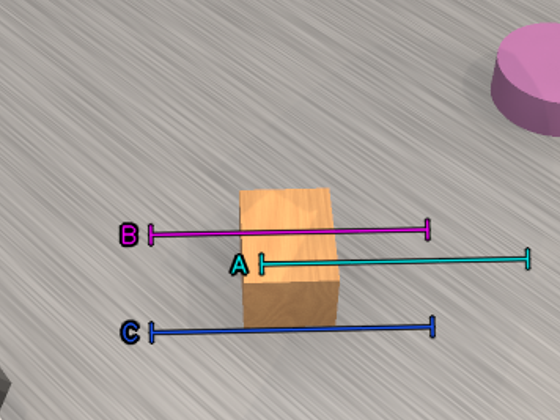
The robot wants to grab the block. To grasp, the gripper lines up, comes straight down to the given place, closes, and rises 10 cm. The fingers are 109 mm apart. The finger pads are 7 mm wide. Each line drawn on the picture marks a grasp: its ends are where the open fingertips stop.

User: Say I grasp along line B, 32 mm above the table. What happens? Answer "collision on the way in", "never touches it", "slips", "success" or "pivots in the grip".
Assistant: never touches it
